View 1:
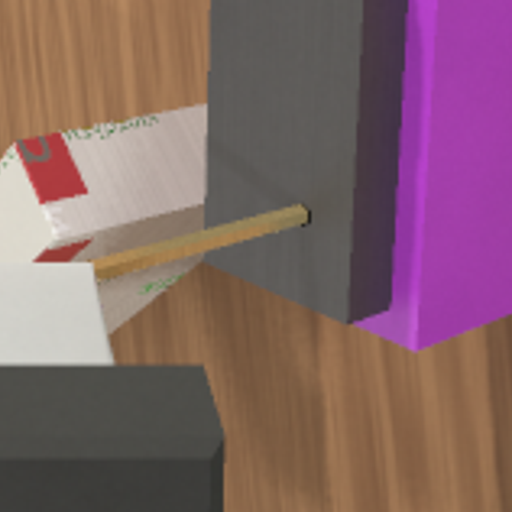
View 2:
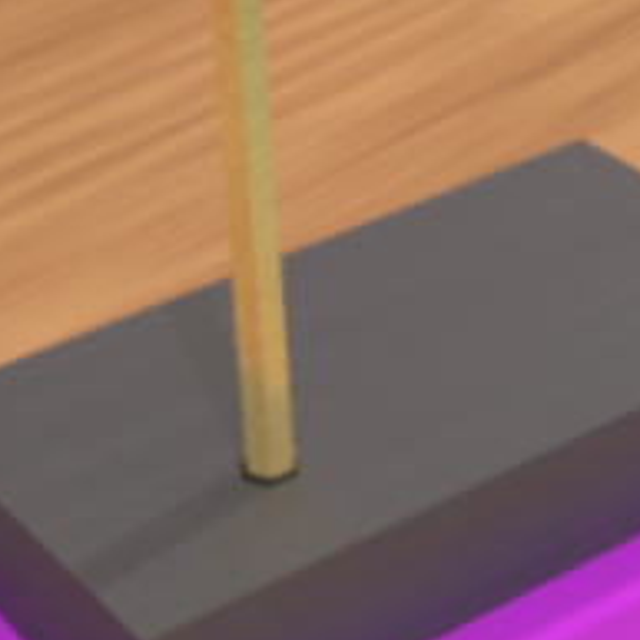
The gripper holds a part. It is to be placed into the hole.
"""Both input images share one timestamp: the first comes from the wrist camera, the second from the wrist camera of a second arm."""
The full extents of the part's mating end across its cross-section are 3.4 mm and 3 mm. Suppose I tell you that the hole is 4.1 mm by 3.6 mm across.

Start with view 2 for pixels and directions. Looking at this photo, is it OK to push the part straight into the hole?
Yes. It's lined up and straight, so push it straight in.
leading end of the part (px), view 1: [301, 214]
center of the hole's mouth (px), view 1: [302, 214]
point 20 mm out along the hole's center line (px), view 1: [210, 240]
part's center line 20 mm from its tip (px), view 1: [209, 239]
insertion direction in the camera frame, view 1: [0.82, -0.11, 0.57]
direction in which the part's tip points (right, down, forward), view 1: [0.82, -0.11, 0.57]
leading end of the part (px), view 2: [270, 465]
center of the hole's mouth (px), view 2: [269, 468]
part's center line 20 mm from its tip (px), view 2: [250, 192]
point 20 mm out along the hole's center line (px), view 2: [248, 195]
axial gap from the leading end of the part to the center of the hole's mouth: 0.2 mm
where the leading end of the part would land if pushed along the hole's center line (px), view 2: [270, 467]
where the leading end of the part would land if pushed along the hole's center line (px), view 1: [302, 213]
